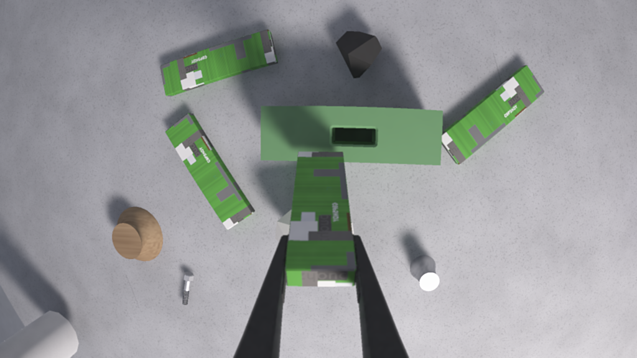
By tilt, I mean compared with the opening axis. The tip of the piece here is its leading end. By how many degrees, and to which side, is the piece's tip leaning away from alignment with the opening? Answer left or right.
5 degrees, left

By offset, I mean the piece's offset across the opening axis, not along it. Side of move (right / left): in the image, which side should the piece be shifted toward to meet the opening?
Right

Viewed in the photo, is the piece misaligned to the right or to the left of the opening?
Left

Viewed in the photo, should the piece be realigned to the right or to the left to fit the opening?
Right

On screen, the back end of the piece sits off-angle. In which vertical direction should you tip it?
Up

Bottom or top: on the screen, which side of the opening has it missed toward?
bottom
